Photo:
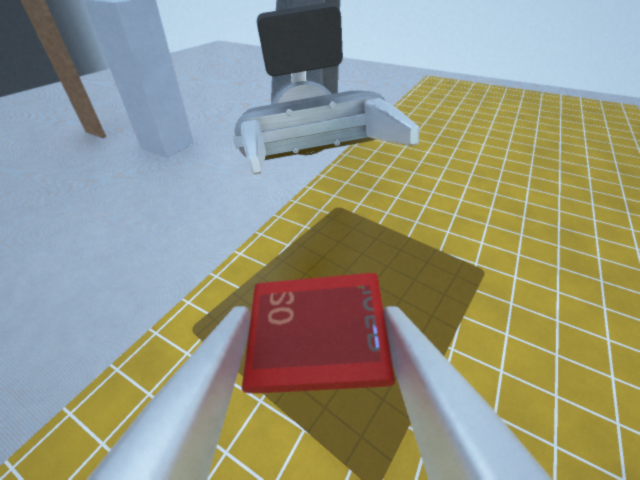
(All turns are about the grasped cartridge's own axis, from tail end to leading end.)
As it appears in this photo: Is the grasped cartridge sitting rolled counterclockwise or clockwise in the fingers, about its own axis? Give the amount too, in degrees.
9° counterclockwise
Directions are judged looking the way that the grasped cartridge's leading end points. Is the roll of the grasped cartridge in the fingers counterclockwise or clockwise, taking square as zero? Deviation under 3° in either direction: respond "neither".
Counterclockwise
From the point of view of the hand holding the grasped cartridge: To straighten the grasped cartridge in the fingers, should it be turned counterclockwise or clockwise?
Clockwise
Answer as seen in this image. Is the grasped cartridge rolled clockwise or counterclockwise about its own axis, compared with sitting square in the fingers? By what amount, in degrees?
9° counterclockwise
